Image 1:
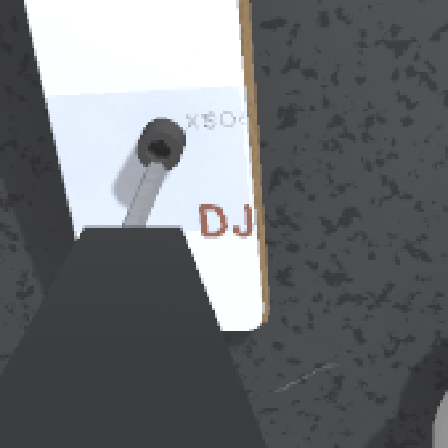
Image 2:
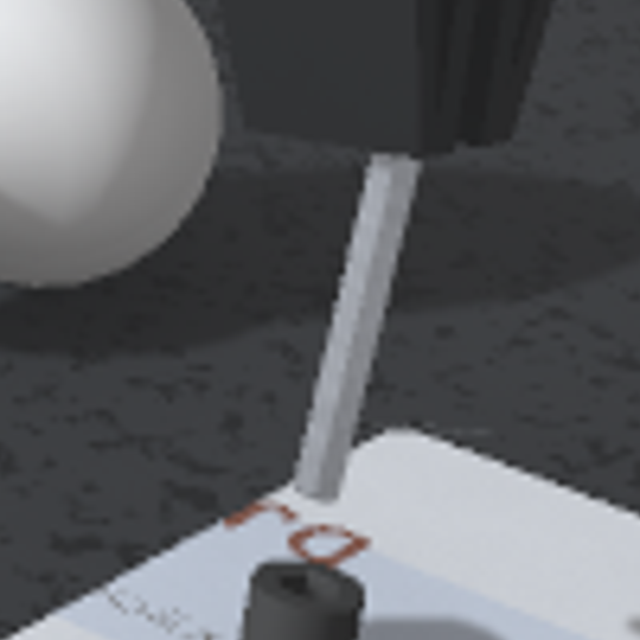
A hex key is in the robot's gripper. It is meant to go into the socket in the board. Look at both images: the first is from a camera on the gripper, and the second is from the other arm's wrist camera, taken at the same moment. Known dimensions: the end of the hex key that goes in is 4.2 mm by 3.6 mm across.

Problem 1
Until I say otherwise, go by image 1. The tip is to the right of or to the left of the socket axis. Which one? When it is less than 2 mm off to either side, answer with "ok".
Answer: ok
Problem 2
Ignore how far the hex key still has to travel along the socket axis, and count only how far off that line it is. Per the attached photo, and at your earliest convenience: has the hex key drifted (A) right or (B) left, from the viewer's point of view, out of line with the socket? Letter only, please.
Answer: A
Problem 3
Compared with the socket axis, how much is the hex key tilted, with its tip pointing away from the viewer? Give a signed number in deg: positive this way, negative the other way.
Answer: -2
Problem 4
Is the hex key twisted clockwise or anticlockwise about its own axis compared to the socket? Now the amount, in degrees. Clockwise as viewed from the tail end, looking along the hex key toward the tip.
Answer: Can't tell exactly from this view: probably between 17° clockwise and 18° anticlockwise. I'd look again from closer, or from another side.
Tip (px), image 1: [156, 170]
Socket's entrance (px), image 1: [158, 151]
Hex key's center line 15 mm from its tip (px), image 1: [139, 210]
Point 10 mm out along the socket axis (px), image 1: [149, 175]
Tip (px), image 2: [316, 492]
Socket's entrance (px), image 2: [309, 584]
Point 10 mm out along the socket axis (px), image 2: [332, 472]
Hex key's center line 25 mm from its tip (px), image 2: [386, 200]
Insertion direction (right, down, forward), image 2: [-0.15, 0.91, 0.38]
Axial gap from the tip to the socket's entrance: 7.8 mm
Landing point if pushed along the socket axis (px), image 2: [297, 579]
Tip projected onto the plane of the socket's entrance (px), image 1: [164, 151]
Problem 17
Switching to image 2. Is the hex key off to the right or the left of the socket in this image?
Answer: The left
